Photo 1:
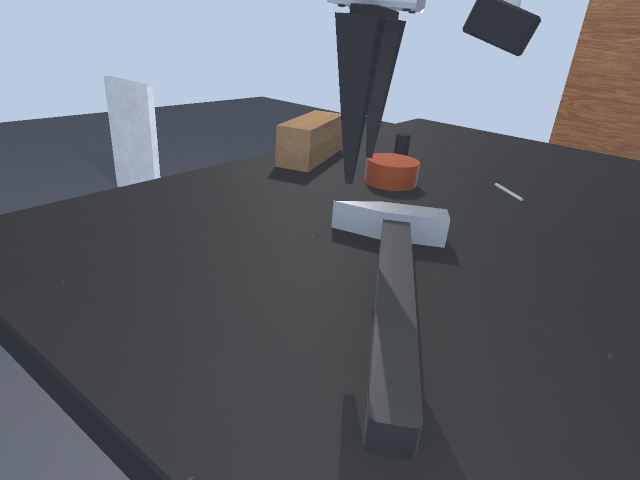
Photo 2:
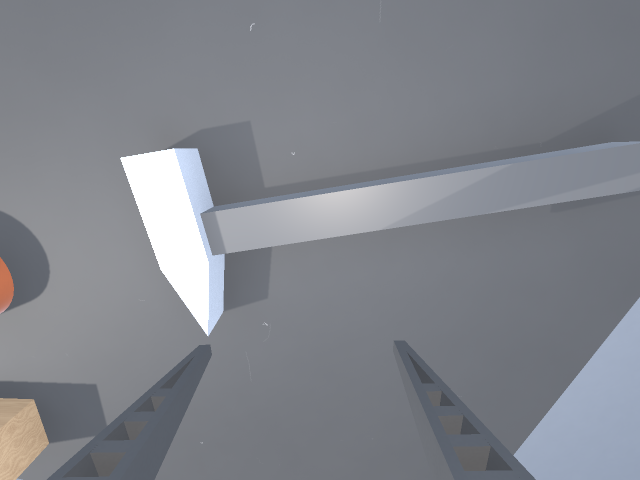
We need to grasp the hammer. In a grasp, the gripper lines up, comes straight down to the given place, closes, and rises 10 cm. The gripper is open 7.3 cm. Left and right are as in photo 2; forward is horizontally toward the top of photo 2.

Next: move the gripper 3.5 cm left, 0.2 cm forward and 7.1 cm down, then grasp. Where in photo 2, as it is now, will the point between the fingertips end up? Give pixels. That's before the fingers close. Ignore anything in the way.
[254, 269]

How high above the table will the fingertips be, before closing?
1.1 cm

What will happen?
A finger hits the hammer on the way in.

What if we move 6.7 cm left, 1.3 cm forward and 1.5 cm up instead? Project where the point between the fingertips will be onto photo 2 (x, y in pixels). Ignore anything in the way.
[98, 345]

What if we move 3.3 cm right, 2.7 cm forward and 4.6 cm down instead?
[369, 246]

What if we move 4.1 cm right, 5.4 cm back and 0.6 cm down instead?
[391, 433]

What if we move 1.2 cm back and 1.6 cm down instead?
[304, 346]

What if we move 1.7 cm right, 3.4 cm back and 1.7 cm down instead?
[340, 382]

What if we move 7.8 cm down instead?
[309, 268]

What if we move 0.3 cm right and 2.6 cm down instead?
[312, 312]

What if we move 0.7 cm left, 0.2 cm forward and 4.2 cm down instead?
[293, 292]
